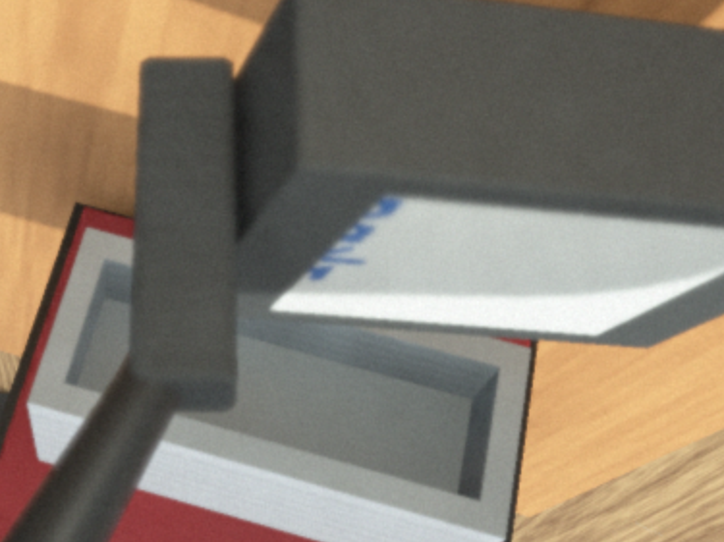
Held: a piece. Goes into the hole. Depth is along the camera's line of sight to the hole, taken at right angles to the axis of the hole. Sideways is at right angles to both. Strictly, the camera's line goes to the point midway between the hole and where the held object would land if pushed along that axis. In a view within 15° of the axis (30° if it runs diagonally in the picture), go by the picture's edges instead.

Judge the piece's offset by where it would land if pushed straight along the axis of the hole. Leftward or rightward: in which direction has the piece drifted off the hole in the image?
Rightward
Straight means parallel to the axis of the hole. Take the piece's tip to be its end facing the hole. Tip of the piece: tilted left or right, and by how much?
Left by 10°
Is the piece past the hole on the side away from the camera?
Yes
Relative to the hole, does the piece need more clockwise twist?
Yes.
